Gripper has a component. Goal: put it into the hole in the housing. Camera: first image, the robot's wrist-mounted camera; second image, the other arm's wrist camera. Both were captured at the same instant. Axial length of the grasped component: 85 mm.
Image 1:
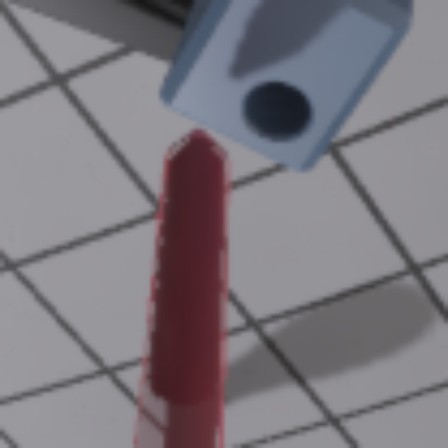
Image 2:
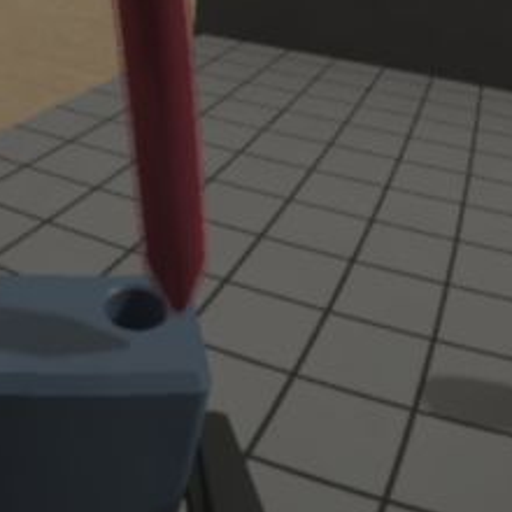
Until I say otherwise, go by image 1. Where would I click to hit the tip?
(198, 134)
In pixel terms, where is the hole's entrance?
(277, 111)
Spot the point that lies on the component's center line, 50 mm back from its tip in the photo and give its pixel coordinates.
(181, 397)
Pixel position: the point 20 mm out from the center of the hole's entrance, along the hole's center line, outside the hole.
(252, 207)
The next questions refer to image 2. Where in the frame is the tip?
(179, 312)
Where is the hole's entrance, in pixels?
(136, 306)
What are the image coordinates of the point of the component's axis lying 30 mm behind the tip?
(160, 89)
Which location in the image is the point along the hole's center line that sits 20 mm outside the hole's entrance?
(148, 187)
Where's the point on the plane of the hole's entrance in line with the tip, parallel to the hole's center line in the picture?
(174, 347)
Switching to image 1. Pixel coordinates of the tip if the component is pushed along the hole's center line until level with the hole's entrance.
(208, 106)
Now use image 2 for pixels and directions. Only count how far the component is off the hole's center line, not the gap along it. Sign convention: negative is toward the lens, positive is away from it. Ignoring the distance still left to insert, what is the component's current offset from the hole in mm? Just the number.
-7
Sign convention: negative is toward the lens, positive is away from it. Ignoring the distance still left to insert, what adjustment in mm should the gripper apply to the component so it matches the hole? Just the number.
7
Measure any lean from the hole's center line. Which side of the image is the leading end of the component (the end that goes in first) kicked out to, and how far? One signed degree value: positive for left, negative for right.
-10.1°
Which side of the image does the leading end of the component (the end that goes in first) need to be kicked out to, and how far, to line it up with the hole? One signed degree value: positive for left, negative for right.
10.1°
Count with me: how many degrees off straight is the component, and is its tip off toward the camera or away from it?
4.3 degrees, toward the camera.
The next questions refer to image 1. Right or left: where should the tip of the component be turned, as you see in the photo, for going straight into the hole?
right
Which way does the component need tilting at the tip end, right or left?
Right
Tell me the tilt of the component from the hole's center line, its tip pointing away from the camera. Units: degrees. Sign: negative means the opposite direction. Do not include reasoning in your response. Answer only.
7.5
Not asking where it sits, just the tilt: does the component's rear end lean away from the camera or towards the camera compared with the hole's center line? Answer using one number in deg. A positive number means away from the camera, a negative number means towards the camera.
-7.5
